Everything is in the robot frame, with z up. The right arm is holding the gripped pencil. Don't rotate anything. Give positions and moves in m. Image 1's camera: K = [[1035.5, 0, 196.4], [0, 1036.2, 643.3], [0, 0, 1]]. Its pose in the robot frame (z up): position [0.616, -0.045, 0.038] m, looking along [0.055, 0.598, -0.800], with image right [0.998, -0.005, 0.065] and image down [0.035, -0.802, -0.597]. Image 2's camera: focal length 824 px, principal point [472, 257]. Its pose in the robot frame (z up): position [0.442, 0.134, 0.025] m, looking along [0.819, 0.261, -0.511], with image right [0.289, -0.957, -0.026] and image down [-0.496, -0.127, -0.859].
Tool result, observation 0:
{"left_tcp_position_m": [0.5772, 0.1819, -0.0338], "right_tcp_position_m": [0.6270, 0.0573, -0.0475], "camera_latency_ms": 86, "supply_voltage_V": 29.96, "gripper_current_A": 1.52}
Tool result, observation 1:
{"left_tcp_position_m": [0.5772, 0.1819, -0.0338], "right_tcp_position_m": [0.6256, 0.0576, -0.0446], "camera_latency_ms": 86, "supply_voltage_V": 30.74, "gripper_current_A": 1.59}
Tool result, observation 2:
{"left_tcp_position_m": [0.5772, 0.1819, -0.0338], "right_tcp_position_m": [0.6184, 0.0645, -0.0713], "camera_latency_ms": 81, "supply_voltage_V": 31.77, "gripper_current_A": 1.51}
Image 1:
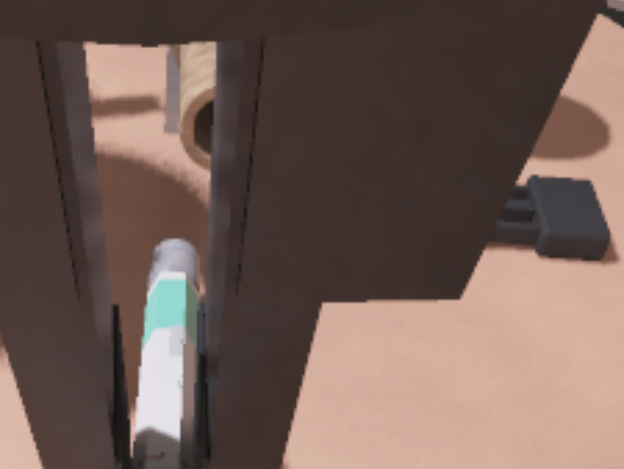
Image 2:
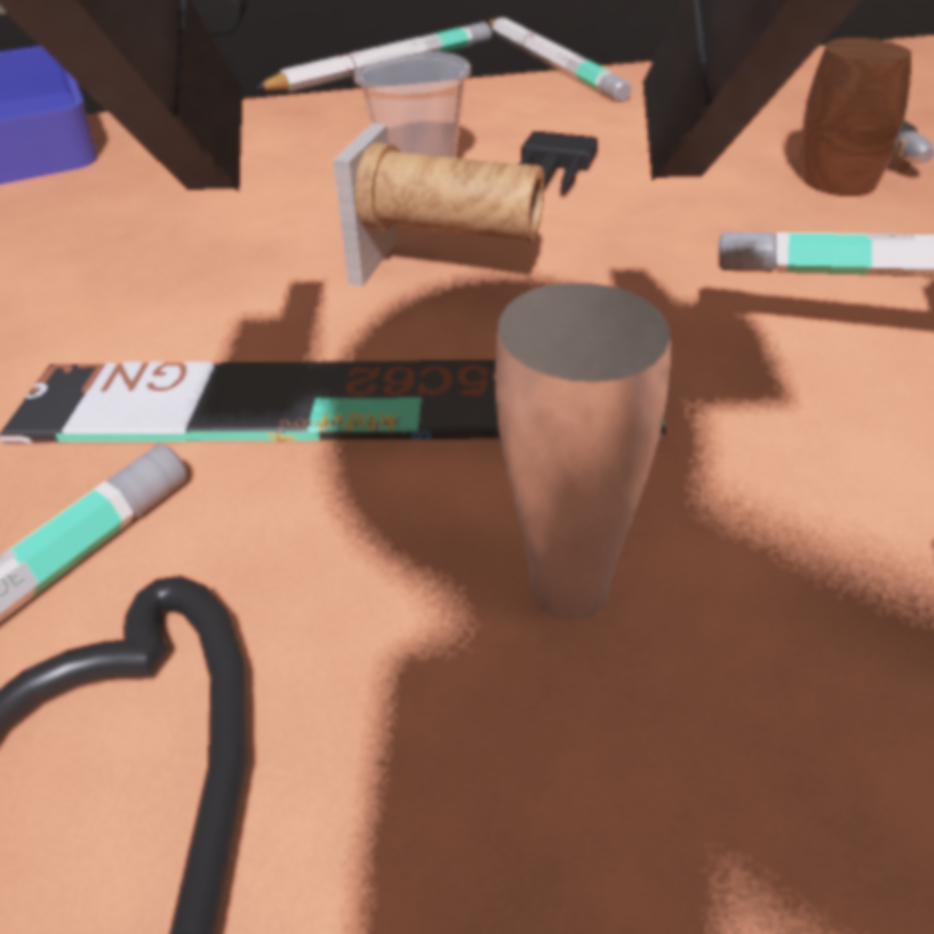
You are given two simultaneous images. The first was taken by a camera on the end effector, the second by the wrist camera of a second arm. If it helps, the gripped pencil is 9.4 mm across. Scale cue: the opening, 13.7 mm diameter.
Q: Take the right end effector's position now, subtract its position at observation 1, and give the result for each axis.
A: [-0.0072, 0.0069, -0.0267]
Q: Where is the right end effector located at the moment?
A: [0.6184, 0.0645, -0.0713]
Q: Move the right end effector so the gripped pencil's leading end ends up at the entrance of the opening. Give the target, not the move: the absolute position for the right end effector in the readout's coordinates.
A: [0.6288, 0.1111, -0.0696]
